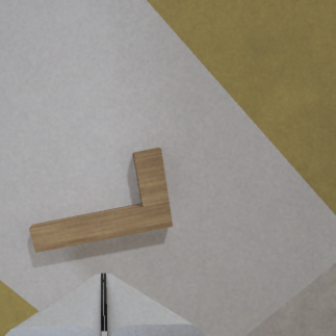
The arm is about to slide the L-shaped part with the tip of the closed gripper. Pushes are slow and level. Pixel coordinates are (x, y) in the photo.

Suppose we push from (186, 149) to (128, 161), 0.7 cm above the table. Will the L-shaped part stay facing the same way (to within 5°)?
No.
